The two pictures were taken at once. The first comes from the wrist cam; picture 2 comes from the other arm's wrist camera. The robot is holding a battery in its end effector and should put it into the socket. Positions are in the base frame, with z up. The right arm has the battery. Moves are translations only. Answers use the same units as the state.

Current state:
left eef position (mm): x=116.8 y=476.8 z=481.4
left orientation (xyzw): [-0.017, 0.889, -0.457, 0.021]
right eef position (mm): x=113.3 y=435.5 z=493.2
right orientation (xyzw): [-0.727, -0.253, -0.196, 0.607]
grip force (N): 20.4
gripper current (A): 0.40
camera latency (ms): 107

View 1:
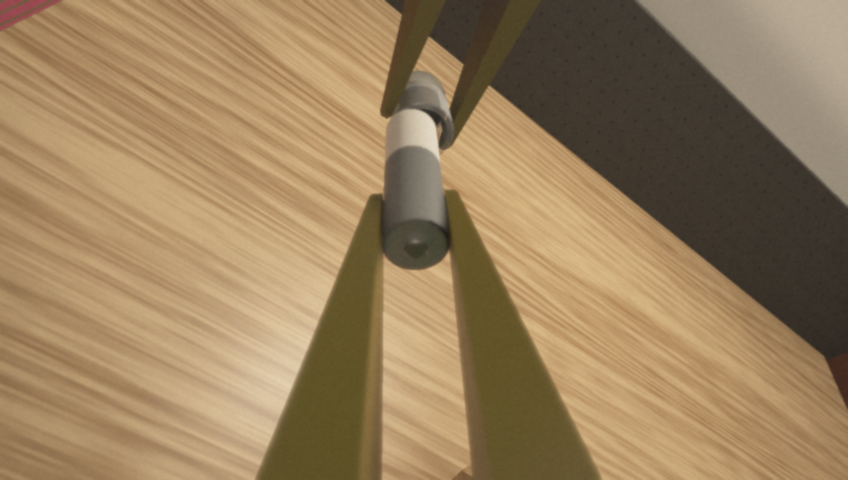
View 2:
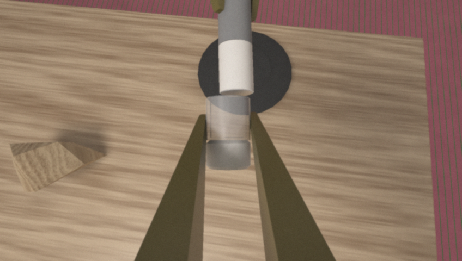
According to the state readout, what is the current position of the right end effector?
x=113.3 y=435.5 z=493.2
